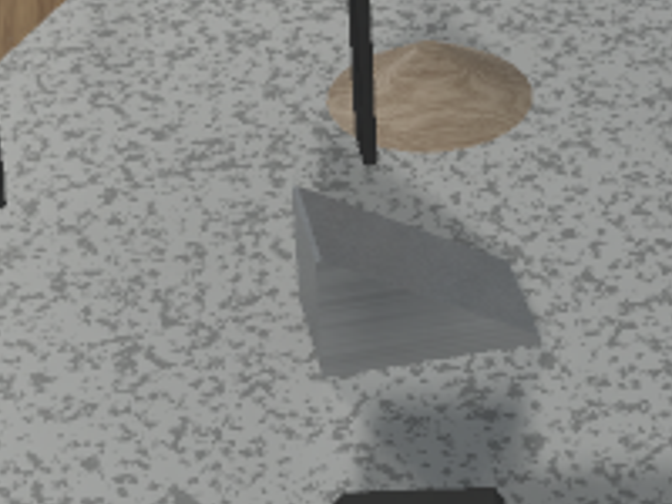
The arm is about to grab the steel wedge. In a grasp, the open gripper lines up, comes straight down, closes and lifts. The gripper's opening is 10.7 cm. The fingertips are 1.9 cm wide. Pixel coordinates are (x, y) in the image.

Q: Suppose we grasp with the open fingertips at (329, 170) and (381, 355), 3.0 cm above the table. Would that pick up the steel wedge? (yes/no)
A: yes
